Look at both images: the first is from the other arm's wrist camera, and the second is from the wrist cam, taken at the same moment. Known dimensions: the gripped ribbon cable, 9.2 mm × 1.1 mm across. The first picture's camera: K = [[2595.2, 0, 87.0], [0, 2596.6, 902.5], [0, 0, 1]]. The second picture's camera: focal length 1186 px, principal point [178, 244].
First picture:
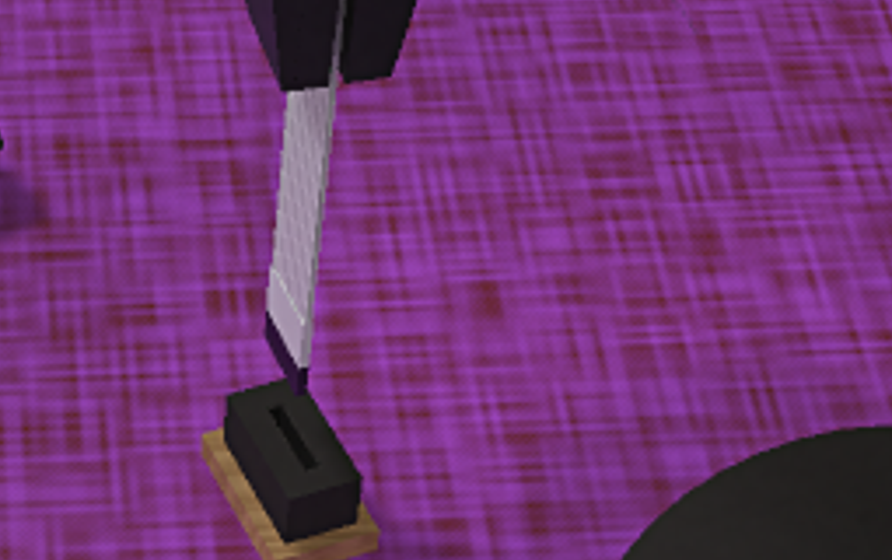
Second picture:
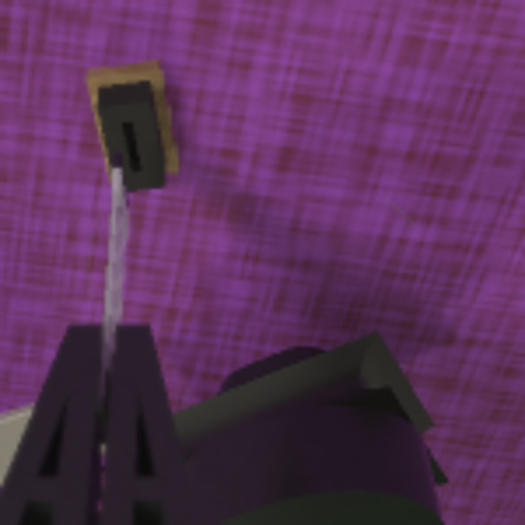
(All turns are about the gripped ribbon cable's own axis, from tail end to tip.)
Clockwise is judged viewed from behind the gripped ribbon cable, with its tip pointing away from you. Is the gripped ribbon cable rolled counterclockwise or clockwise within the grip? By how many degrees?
Counterclockwise, 6 degrees
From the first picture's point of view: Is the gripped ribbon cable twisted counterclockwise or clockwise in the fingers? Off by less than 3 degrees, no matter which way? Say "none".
Counterclockwise
